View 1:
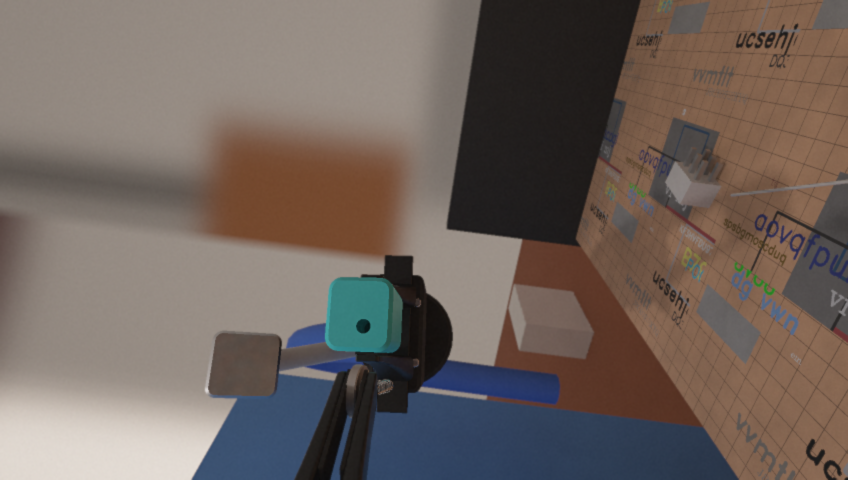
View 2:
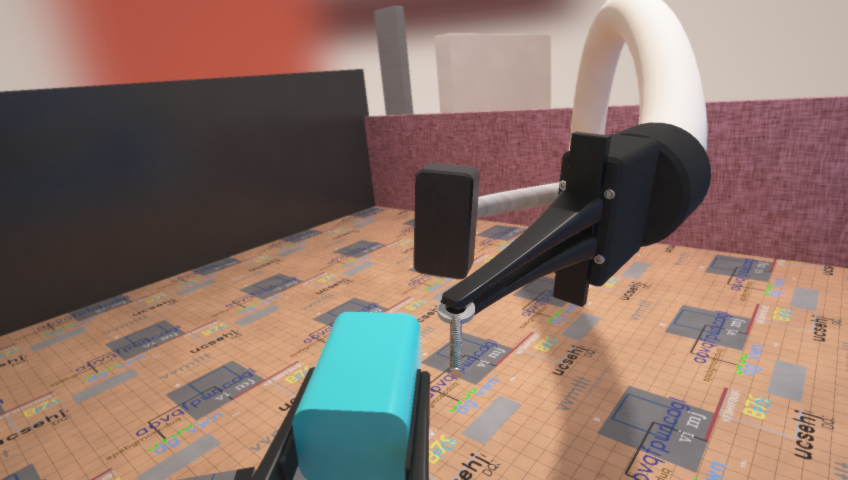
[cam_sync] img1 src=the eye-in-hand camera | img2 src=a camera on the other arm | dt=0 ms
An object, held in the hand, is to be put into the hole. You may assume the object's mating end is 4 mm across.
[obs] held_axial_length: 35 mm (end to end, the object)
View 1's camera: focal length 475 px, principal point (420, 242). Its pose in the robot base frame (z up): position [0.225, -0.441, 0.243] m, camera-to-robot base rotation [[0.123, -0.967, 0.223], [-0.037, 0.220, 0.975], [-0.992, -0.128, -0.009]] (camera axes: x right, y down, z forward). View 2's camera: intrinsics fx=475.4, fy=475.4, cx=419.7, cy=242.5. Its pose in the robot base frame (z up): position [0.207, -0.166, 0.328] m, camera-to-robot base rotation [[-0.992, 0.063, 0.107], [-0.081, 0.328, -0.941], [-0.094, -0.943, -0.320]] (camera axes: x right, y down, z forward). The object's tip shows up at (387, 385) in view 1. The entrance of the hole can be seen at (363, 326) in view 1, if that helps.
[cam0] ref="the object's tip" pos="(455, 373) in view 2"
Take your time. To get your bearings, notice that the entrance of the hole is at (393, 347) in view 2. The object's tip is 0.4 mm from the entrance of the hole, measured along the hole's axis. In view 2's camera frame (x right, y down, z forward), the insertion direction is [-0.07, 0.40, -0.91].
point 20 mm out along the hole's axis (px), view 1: (352, 322)
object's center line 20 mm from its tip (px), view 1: (368, 389)
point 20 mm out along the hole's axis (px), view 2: (400, 310)
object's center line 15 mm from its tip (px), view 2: (455, 337)
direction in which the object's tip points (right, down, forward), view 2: [-0.06, 0.53, -0.84]
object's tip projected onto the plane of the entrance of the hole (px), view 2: (455, 374)
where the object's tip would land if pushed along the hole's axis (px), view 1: (387, 385)
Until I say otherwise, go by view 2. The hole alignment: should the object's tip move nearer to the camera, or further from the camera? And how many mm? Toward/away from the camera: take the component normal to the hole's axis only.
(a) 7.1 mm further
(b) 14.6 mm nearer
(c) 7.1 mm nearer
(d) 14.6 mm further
c
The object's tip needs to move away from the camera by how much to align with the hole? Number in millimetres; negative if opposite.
-7.1
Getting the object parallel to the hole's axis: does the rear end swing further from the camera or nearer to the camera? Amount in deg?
8° further
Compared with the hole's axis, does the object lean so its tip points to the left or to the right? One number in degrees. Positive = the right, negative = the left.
+1
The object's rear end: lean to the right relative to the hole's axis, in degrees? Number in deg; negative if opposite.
-1
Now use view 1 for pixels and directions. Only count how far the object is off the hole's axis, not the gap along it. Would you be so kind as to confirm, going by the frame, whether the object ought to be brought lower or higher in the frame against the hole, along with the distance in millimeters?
Higher, 18.4 mm
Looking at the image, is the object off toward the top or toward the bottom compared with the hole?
It's off toward the bottom of the image.
